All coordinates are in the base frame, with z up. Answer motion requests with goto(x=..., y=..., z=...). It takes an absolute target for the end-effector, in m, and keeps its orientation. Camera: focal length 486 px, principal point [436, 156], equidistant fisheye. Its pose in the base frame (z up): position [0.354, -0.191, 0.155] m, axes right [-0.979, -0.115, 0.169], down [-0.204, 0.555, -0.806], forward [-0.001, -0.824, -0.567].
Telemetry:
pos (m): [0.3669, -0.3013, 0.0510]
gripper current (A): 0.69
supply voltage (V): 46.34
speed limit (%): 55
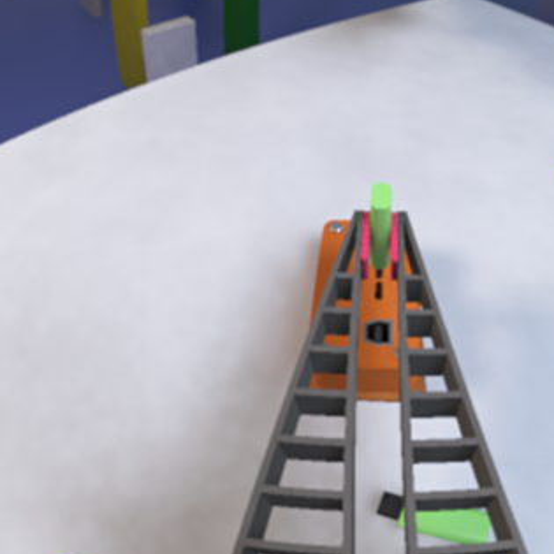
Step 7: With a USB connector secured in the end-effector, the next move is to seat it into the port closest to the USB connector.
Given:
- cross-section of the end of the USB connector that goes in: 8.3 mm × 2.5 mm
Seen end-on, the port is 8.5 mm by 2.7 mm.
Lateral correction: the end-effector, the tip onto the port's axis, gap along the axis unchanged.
goto(x=0.3669, y=-0.3013, z=0.0510)

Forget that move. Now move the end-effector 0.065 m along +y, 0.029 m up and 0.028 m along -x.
goto(x=0.3389, y=-0.2363, z=0.0800)
